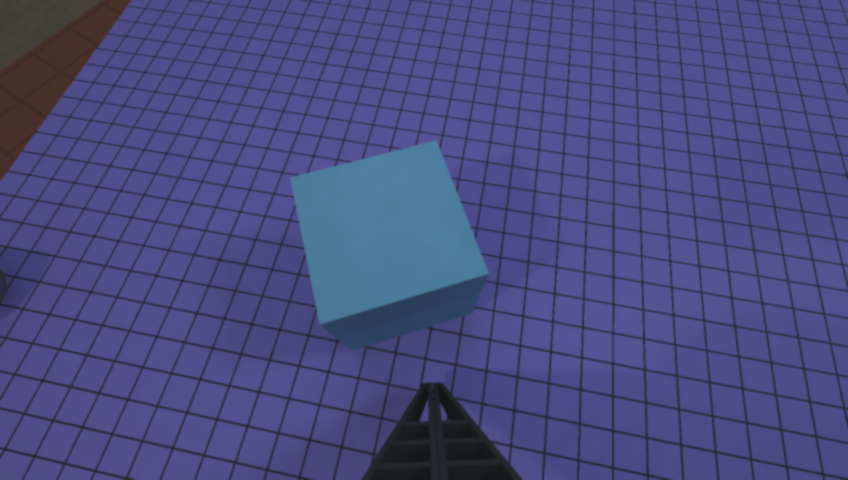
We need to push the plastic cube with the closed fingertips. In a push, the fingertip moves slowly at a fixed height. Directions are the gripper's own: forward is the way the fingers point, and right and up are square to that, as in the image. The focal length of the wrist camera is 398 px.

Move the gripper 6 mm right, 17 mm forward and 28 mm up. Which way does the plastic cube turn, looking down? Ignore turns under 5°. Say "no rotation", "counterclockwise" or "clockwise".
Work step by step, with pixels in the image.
The push goes from (432, 390) to (444, 299).
In the image, it goes mostly up.
The center of mass is at (390, 253). Projected to the push's height, it's at (393, 266).
The push's line passes right of the center of mass.
Pushing up, right of the center of mass, turns it counterclockwise.
Answer: counterclockwise
